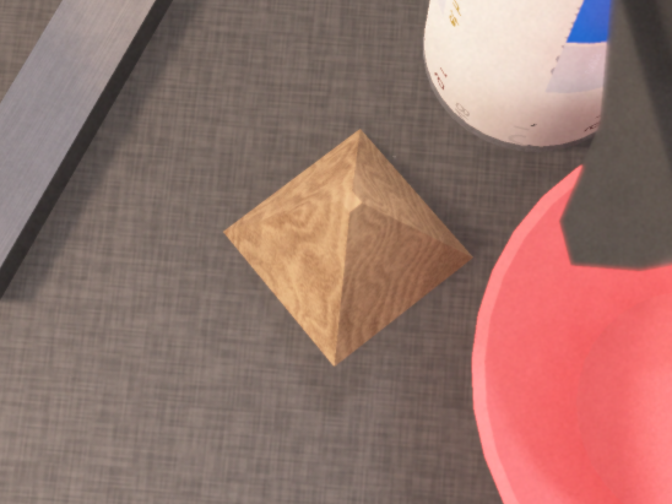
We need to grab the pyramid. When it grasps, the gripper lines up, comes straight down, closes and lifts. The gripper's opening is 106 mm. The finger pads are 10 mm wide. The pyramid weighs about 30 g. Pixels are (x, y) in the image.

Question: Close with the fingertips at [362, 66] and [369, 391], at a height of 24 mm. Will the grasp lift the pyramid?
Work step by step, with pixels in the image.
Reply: Way in: clear.
The fingers overlap it by 17 mm from their tips.
They meet a corner or a slope.
That's too steep for friction to hold.
Answer: No
